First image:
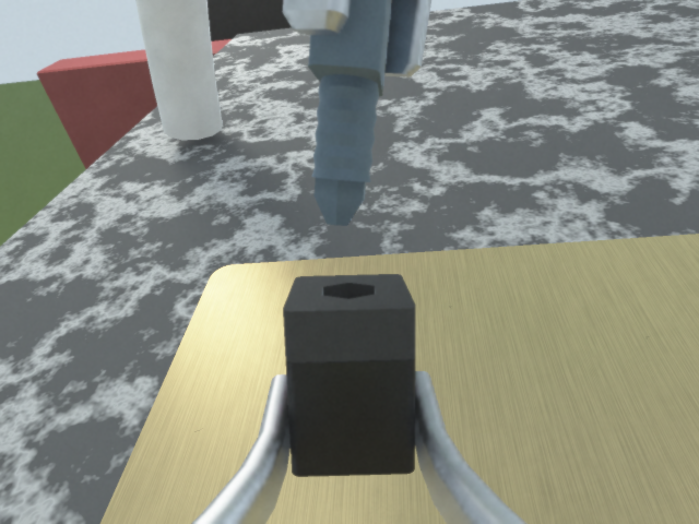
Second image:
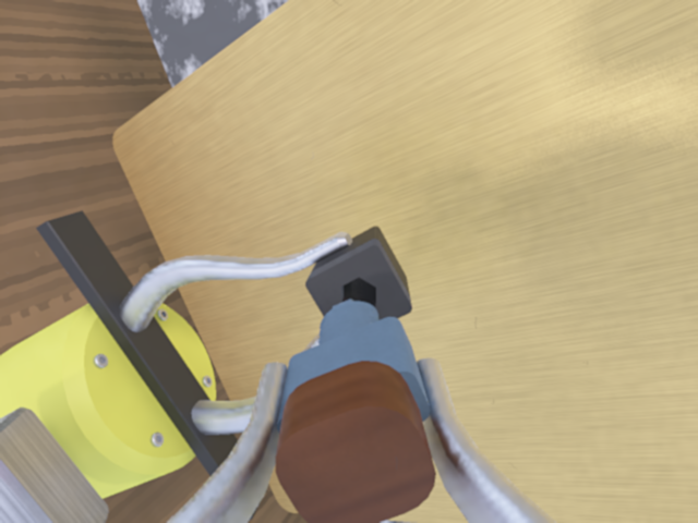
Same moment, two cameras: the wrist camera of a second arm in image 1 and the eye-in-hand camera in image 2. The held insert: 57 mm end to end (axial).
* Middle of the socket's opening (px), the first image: x=348, y=290
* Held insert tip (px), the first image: x=337, y=224
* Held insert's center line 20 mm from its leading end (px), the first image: x=347, y=108
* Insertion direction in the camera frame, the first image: [0.02, 0.98, 0.21]
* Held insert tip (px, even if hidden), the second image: x=348, y=308
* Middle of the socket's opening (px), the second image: x=358, y=296
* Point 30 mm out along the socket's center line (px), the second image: x=352, y=339
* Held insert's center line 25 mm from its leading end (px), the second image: x=350, y=359
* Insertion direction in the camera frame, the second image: [0.06, -0.25, 0.97]
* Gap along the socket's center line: 13 mm
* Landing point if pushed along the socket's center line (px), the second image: x=351, y=293
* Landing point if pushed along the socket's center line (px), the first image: x=339, y=292

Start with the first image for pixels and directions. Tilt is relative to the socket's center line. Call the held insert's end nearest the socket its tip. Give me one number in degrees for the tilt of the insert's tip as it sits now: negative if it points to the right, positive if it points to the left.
+7°

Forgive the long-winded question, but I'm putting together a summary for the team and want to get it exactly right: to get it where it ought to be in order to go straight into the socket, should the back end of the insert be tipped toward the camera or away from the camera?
Toward

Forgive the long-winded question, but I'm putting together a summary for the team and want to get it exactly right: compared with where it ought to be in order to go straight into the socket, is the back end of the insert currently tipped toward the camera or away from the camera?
Away

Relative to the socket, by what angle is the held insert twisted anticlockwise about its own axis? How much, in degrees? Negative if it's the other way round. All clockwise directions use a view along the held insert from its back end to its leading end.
-6

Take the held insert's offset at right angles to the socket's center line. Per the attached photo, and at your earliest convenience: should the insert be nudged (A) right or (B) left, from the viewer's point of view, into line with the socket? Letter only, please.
A

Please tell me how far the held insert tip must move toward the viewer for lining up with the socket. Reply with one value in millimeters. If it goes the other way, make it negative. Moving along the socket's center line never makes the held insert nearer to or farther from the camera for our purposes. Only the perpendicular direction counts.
-1

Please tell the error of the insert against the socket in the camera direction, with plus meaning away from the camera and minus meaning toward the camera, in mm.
-1 mm

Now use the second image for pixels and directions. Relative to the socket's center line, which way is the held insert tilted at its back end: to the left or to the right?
Right
